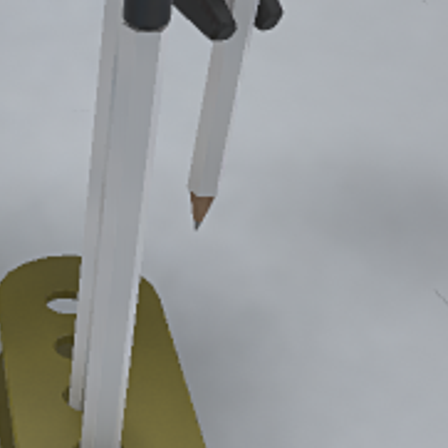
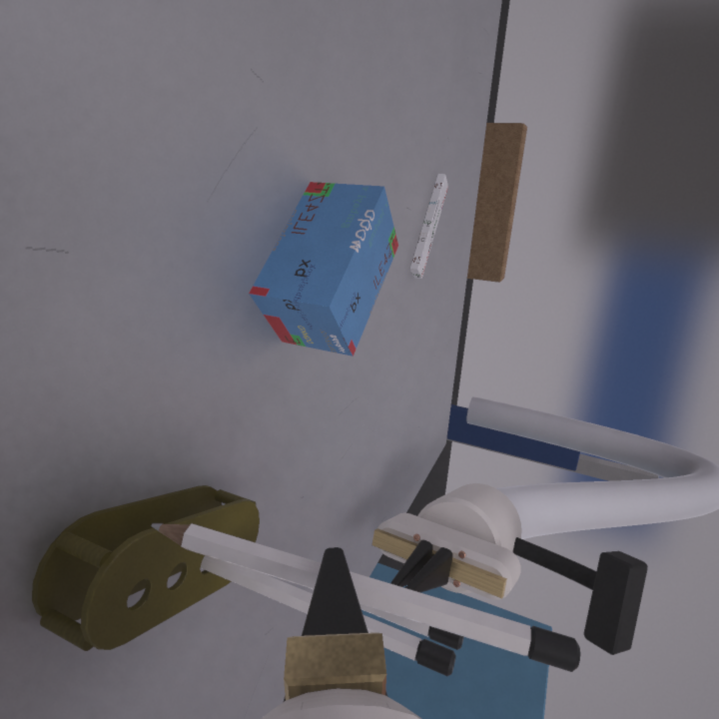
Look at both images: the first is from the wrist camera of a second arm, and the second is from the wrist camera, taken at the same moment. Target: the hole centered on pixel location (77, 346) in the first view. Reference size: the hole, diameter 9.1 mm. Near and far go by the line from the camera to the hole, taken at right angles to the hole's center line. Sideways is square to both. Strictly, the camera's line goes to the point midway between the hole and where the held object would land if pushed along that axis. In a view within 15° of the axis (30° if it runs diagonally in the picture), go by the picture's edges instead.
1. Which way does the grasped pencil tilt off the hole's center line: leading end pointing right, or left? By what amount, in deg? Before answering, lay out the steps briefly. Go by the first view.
Leading end at [196, 229]
50 mm back along its center line: [234, 26]
If it were straight, that would be at [227, 4]
The difference has a component of 8.0 px right
At about 5.33 px/mm, that's 8.0 / 5.33 = 1.5 mm
Its rear end leans asin(1.5 / 50) = 2° that way, so its leading end points left
So: left, 2°

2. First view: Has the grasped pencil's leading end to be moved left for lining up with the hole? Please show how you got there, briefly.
Leading end at [196, 229], hole at [77, 346]
Gap along the axis ≈ 10.0 mm
Pushed straight in, it lands at [190, 269]
Its miss has a component of 103.1 px right
Scale that way ≈ 4.85 px/mm
Offset = 103.1 / 4.85 = 21.3 mm
So: yes

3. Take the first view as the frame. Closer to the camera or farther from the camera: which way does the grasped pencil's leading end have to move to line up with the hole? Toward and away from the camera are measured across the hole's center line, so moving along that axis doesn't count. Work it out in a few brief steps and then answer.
The first view: leading end at [196, 229], hole at [77, 346]
The second view: leading end at [152, 525], hole at [177, 576]
Let g be the gap along the axis, d the offset away from the first view's camera, and s the offset to the right in the first view
s ≈ 21.3 mm
In the first view it looks 27.2 mm out along the axis: 0.82 g + 0.56 d - 0.03 s = 27.2
In the second view it looks -12.9 mm out along the axis: 0.84 g - 0.51 d - 0.18 s = -12.9
Solving: g = 10.3 mm, d = 34.7 mm
So: closer

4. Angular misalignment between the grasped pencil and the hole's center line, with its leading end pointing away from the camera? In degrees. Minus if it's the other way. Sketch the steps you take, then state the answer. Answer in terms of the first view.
If it were straight, the grasped pencil would be seen about 61° from end-on
It's seen about 51° from end-on
Its rear end leans 61 - 51 = 10° closer to the camera, so its leading end points farther from the camera
So: 10
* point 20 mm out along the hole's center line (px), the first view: [85, 260]
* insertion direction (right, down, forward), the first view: [-0.01, 0.83, 0.55]
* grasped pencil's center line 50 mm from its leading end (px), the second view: [322, 577]
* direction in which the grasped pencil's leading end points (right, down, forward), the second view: [-0.96, -0.20, 0.19]
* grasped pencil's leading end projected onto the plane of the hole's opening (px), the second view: [125, 514]

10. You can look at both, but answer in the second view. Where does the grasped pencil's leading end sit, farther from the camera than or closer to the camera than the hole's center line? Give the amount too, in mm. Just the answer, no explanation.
closer, 39.2 mm
